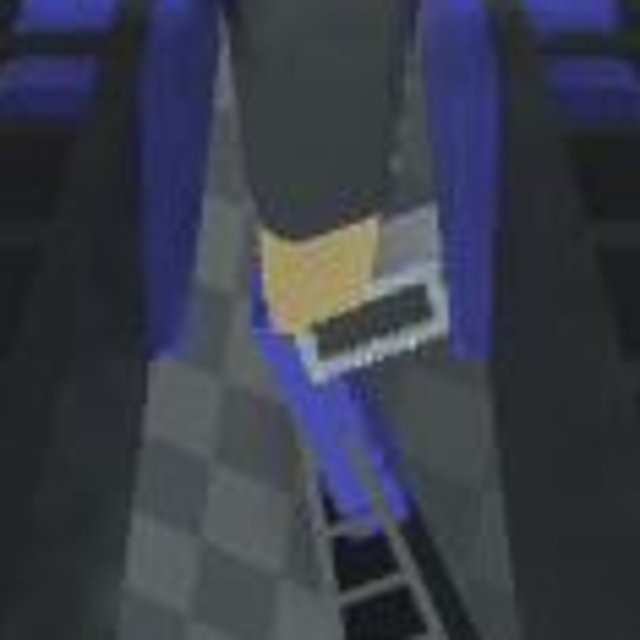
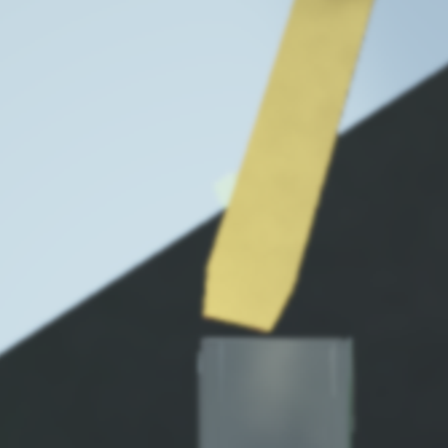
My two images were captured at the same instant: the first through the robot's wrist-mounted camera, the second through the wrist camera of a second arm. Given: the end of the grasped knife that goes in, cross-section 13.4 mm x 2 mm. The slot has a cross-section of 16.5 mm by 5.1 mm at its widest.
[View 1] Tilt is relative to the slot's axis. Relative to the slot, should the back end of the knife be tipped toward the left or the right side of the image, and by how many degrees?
Toward the left side, 5 degrees

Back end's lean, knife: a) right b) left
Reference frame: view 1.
a

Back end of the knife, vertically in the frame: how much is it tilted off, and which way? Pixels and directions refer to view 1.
24°, up

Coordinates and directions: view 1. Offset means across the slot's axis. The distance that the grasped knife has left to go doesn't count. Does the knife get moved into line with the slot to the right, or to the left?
right

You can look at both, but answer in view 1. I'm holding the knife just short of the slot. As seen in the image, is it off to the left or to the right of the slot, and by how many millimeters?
To the left, 6.9 mm
